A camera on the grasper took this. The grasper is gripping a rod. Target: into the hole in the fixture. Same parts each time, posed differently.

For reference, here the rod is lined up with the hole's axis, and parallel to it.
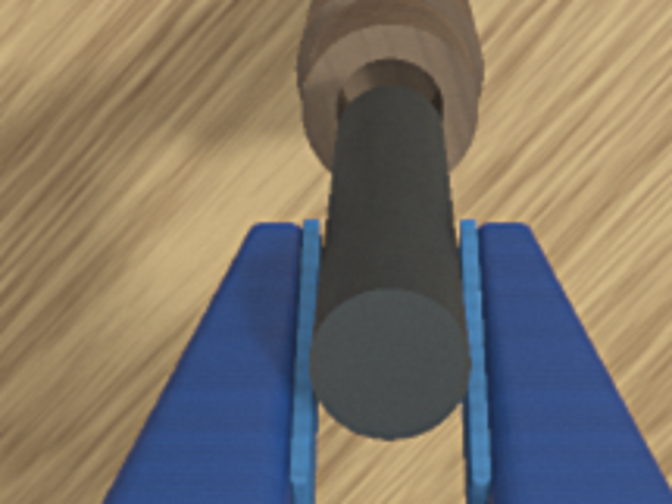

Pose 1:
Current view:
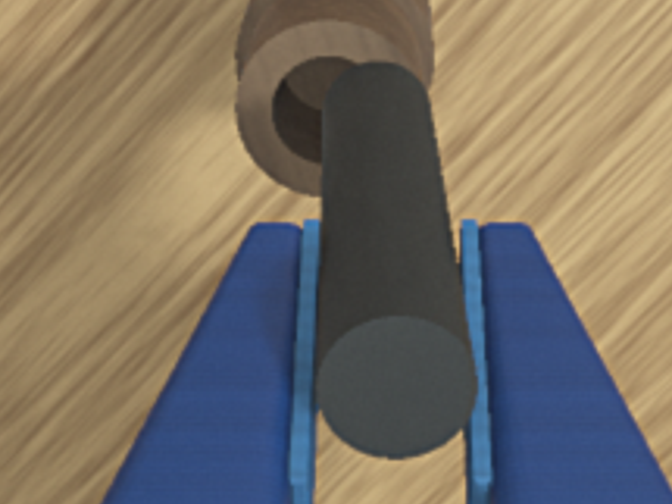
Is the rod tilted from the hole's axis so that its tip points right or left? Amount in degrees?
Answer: Left, 2°
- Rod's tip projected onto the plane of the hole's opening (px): (377, 111)
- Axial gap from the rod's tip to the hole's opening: 0.4 mm

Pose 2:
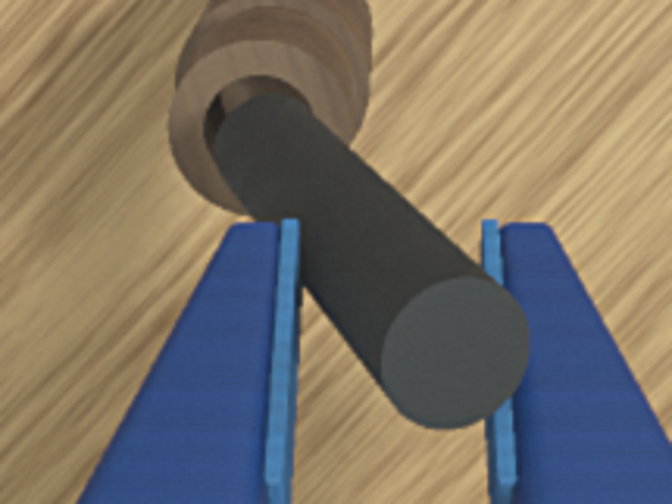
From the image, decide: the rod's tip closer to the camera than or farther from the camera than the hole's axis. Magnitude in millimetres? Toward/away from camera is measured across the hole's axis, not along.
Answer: 0.0 mm
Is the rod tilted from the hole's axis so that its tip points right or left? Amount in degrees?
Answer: Left, 18°
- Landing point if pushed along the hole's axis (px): (271, 133)
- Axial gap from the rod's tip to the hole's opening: 5.9 mm

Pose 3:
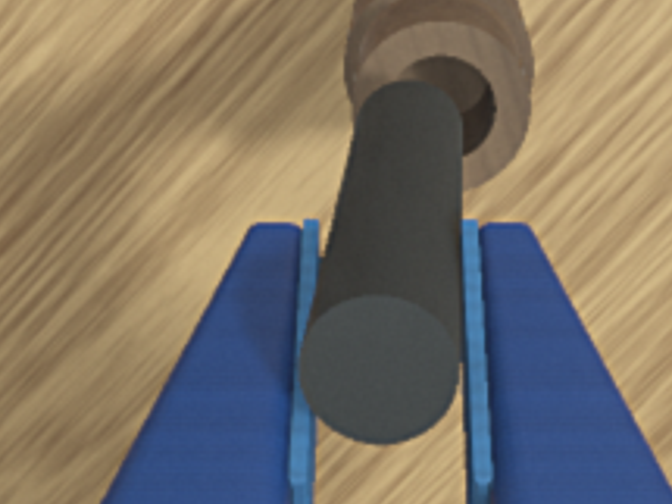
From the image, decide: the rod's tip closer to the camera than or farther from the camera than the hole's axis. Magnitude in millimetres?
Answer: Farther, 0.1 mm
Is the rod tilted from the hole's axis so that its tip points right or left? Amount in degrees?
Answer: Right, 2°
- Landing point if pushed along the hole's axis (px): (409, 110)
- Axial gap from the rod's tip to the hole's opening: 9.2 mm

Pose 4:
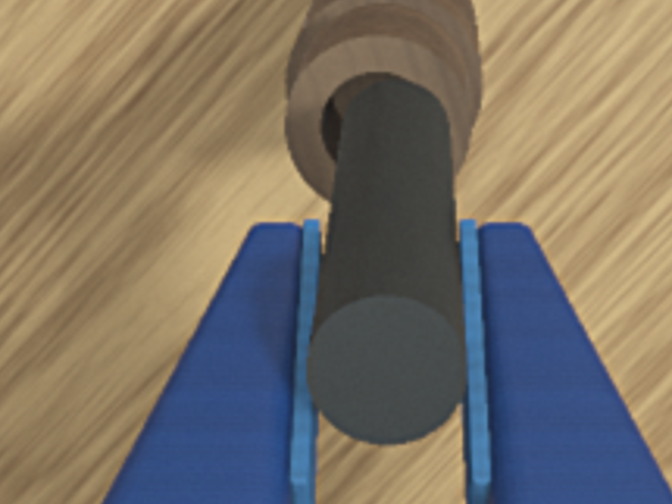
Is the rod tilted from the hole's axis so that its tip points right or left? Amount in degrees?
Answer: Left, 1°
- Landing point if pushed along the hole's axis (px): (396, 129)
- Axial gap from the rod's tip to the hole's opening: 1.1 mm

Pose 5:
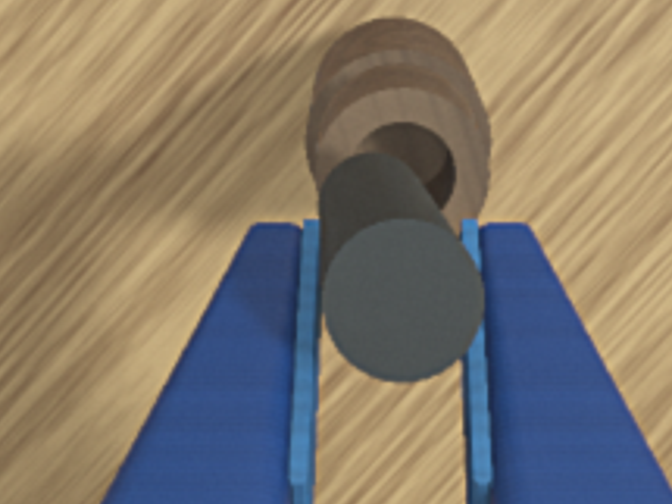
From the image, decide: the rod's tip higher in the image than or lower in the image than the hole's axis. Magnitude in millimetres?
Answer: Lower, 0.8 mm
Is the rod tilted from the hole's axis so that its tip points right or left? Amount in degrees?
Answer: Left, 2°
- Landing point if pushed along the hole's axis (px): (370, 181)
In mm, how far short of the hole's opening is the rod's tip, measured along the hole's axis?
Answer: Can't tell exactly when looking along the axis: roughly 5 to 26 mm. A look from the side would settle it.
